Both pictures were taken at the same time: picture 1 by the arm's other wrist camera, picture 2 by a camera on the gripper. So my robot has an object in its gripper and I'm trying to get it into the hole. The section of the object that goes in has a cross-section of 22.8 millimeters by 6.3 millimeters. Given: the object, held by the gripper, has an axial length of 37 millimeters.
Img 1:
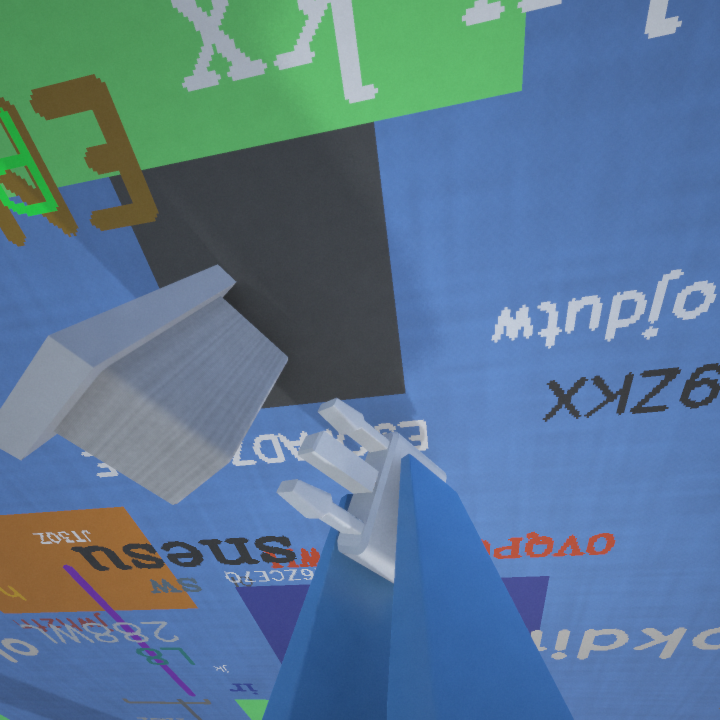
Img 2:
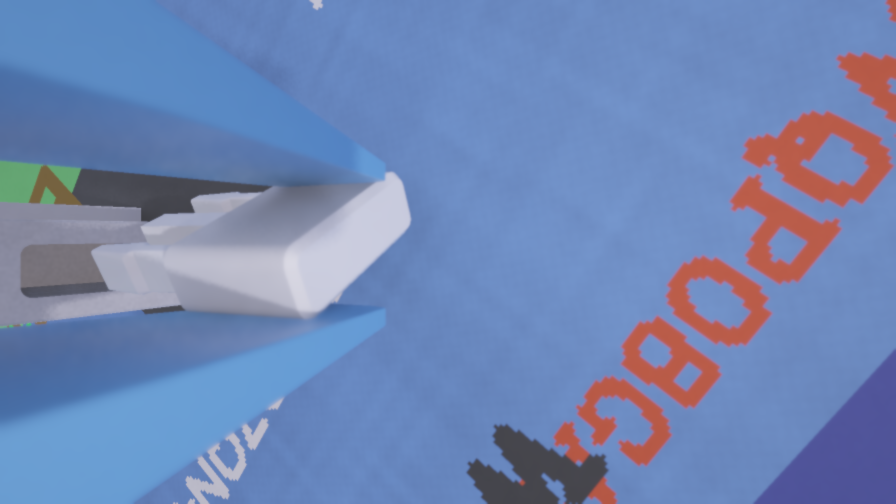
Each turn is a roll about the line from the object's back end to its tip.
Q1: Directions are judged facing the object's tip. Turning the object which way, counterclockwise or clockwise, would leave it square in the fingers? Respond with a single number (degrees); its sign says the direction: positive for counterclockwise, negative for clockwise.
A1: 26
